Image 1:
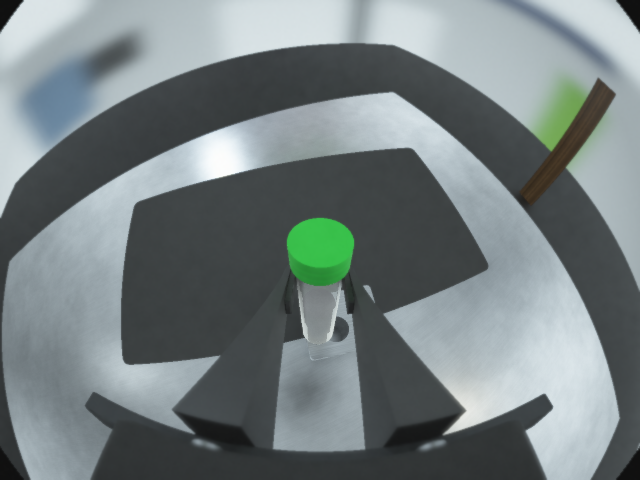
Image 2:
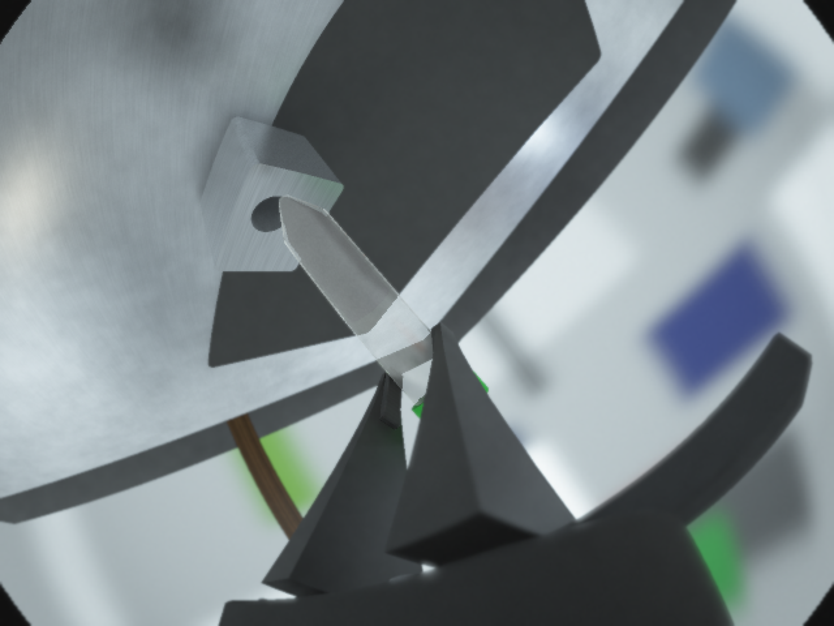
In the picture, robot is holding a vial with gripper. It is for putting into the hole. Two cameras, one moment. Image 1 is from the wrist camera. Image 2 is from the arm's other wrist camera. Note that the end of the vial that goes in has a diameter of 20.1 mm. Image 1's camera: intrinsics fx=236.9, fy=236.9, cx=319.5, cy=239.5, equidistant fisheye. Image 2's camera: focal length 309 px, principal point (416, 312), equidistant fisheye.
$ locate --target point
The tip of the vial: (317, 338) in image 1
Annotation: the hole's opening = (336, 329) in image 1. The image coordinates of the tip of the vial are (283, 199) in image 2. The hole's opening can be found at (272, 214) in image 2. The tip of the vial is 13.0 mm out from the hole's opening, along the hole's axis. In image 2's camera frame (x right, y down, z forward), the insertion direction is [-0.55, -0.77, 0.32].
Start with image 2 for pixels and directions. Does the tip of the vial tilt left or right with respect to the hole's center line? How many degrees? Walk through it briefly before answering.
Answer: Tip at (283, 199)
50 mm back along its center line: (355, 288)
If it were straight, that would be at (334, 289)
The difference has a component of 20.9 px right
At about 3.0 px/mm, that's 20.9 / 3.0 = 7.0 mm
Its tail end leans asin(7.0 / 50) = 8° that way, so its tip points left
=> 8 deg left
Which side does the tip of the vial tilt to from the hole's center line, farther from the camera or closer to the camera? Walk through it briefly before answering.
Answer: If it were straight, the vial would be seen about 40° from end-on
It's seen about 51° from end-on
Its tail end leans 51 - 40 = 11° farther from the camera, so its tip points closer to the camera
=> Closer
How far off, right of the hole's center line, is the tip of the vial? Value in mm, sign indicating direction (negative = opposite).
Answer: 7.5
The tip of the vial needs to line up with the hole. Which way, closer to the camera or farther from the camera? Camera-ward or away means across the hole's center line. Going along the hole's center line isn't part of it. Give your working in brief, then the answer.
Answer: Tip at (283, 199), hole at (272, 214)
Gap along the axis ≈ 13.0 mm
Pushed straight in, it lands at (275, 183)
Its miss has a component of 26.0 px closer to the camera
Scale that way ≈ 1.64 px/mm
Offset = 26.0 / 1.64 = 15.9 mm
=> Farther
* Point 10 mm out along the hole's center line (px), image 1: (337, 327)
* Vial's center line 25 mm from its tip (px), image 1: (318, 326)
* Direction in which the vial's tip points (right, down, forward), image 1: [-0.02, 0.68, 0.73]
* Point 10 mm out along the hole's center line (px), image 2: (278, 227)
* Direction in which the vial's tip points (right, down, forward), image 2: [-0.65, -0.75, 0.12]
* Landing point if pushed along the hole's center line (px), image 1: (317, 340)
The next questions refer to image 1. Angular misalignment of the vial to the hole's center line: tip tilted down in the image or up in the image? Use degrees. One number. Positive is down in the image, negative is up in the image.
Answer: 13
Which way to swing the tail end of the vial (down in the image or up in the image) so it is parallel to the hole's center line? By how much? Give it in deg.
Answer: 13 deg down
